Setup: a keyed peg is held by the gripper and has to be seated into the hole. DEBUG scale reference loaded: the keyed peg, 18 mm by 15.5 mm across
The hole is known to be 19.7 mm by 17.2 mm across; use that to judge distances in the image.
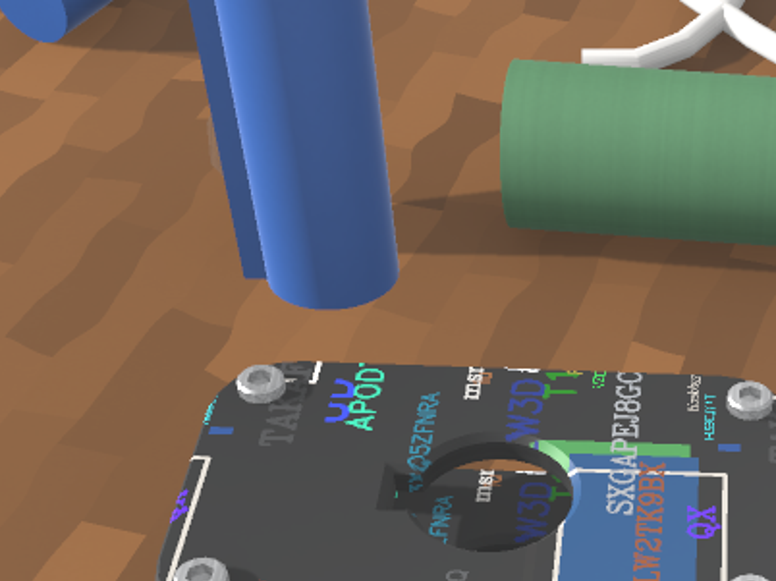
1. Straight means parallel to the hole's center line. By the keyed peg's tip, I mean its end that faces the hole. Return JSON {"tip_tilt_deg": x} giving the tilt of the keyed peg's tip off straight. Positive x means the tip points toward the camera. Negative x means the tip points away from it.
{"tip_tilt_deg": 3}
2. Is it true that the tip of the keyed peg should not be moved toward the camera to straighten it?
Yes
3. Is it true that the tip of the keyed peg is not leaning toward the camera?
No
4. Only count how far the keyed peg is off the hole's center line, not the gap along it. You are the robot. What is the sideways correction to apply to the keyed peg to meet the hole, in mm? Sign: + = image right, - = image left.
+14.1 mm
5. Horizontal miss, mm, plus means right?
-14.1 mm
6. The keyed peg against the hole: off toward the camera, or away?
away
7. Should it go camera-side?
Yes.
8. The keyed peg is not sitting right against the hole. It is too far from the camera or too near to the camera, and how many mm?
Too far from the camera, by 39.6 mm.
